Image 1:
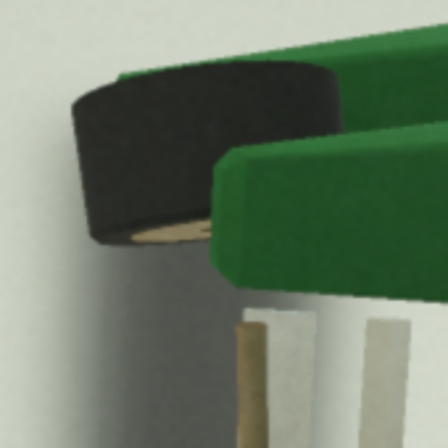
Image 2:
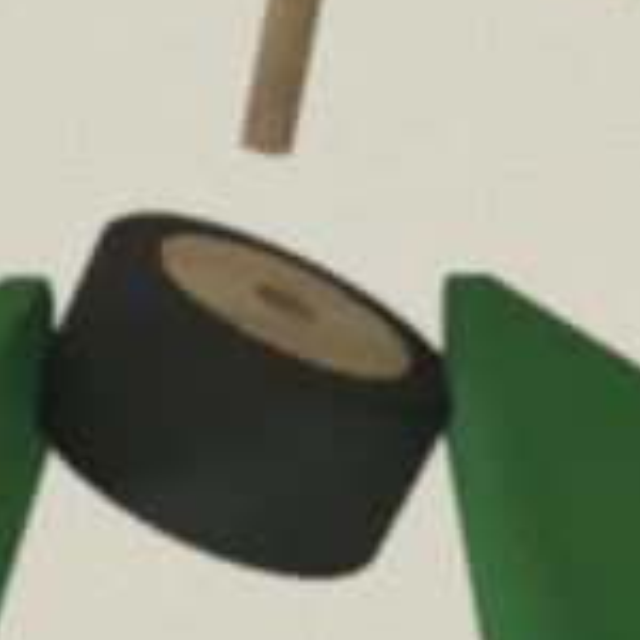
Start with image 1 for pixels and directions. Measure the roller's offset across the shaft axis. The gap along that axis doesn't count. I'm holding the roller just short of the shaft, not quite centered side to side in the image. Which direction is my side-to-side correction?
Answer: Rightward.
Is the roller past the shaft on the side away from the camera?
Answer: No
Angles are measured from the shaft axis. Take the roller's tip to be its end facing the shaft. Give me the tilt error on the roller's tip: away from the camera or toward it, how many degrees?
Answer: Toward the camera, 13°
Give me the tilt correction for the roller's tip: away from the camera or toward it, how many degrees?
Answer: Away from the camera, 13°
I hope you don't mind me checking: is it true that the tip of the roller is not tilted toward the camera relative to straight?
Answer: No
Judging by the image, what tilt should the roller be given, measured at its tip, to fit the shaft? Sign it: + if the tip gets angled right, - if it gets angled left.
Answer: -6°
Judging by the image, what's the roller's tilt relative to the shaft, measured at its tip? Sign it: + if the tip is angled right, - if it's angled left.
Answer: 6°
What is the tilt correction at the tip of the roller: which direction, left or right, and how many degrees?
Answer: Left, 6°
